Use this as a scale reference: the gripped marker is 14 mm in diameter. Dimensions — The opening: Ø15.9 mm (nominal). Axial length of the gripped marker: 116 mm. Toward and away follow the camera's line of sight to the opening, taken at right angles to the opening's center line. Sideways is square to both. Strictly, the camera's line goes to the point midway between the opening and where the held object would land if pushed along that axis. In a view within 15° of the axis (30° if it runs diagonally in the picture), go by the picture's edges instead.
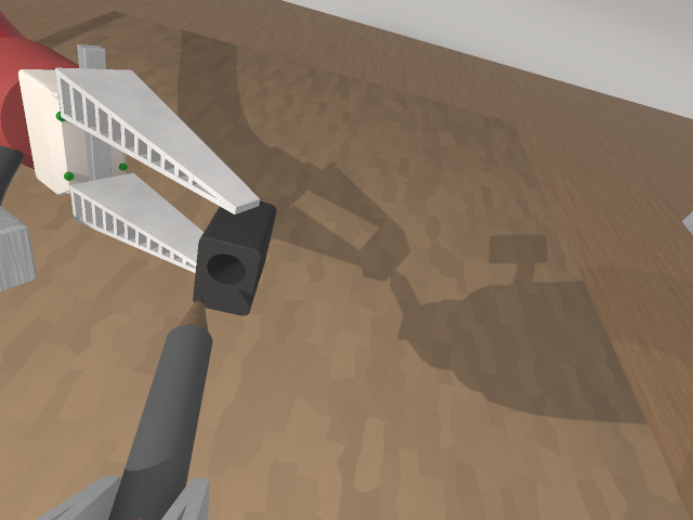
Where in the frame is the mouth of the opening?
x=226, y=269

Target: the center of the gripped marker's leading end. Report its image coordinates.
x=201, y=295

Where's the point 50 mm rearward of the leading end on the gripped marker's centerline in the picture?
x=169, y=420

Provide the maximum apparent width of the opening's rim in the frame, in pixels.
40 px

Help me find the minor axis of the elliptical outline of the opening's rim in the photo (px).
29 px

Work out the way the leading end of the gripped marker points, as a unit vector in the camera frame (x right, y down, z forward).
[-0.14, -0.58, 0.80]

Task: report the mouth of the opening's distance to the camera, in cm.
16.5 cm

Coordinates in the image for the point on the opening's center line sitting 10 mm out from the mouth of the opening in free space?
x=219, y=284

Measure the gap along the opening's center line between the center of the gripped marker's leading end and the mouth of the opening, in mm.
19.4 mm

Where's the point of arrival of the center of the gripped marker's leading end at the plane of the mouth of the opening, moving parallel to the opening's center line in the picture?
x=216, y=264

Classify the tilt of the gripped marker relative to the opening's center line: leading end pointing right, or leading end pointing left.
left

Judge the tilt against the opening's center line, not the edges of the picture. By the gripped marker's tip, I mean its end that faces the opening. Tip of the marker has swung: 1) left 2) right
1

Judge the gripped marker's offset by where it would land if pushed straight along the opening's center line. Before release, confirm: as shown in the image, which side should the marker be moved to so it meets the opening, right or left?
Right

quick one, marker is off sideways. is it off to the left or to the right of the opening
to the left
